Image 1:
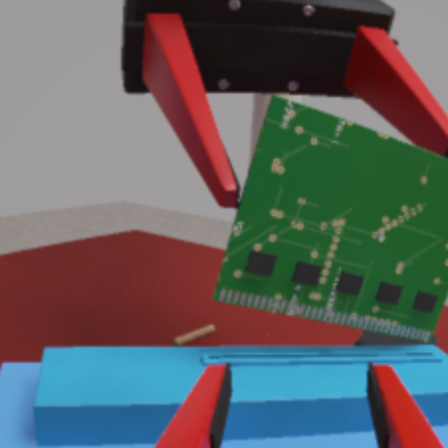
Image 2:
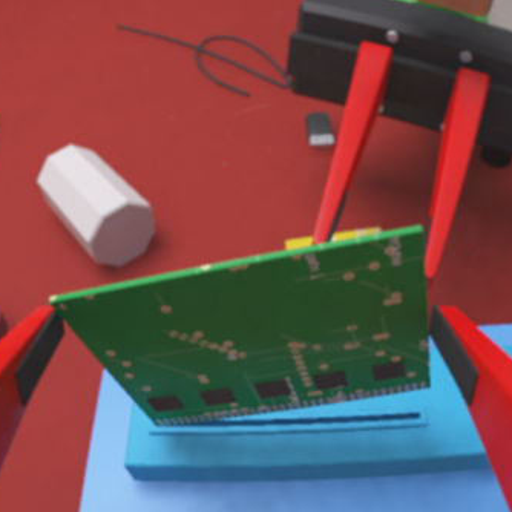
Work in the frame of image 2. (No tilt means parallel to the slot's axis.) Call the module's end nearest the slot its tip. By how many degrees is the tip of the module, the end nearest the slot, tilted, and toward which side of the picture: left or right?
10° to the right
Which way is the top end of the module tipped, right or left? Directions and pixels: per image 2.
It's tipped left.
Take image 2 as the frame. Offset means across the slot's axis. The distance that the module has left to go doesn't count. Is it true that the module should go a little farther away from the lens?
Yes
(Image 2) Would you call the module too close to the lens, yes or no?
Yes
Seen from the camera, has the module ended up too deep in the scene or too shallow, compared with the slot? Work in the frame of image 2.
Too shallow
